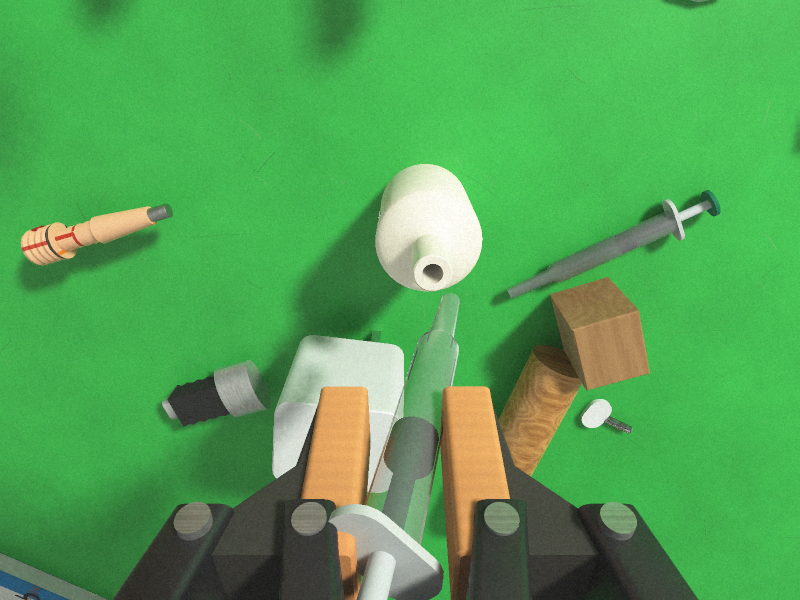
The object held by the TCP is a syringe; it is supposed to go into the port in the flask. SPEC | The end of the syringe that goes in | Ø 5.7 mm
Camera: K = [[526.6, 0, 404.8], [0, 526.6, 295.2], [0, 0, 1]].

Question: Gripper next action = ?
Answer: Tilt the syringe's back end 12° right, pivoting on its tip. Move the syringe 3.6 mm left. Then slide it straight in.

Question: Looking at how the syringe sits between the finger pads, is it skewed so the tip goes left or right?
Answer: right

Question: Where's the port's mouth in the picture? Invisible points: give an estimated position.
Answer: x=432, y=273

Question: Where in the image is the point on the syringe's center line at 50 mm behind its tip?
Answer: x=413, y=440

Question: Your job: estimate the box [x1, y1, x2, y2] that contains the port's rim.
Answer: [422, 263, 443, 283]

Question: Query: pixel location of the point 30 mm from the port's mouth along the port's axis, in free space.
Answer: x=438, y=321

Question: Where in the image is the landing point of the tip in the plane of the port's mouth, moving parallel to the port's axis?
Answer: x=445, y=271
